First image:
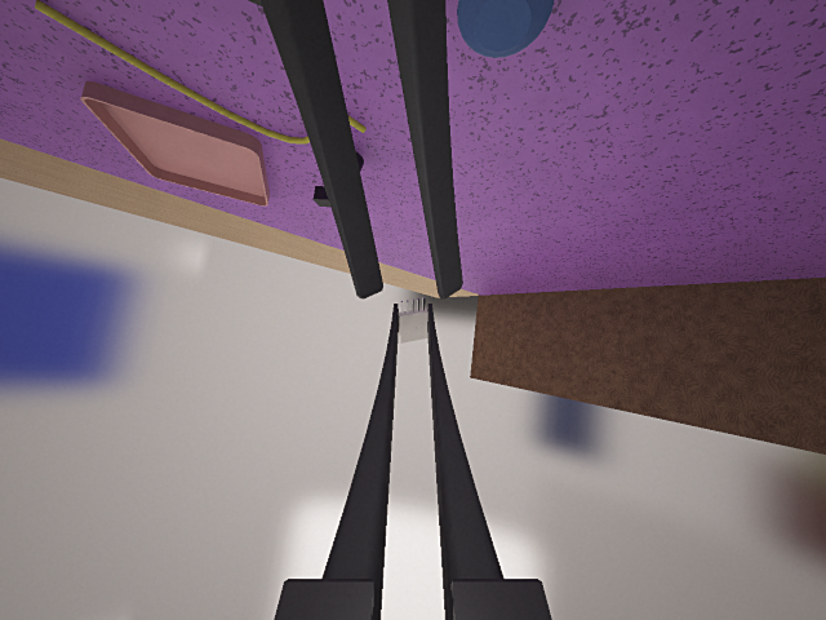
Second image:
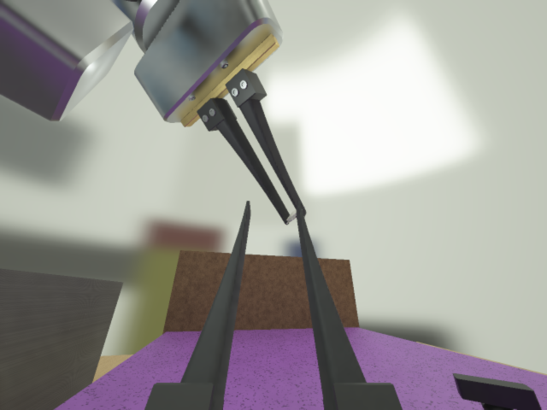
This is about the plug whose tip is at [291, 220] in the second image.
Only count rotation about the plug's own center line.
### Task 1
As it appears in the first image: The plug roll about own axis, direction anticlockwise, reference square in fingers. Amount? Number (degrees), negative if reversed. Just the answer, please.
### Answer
14

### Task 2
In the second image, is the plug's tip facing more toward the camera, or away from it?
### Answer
Toward

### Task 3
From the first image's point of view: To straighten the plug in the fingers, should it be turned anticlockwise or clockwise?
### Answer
Clockwise
